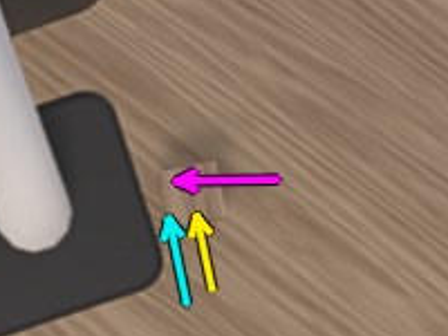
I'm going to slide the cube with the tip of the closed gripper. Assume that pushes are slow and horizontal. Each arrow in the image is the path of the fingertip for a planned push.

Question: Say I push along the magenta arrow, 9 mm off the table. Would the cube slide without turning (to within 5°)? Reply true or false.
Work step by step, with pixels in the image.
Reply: The push goes from (277, 179) to (176, 181).
In the image, it goes mostly left.
The center of mass is at (191, 196).
The push's line passes above the center of mass.
Pushing left, above the center of mass, turns it counterclockwise.
Answer: false
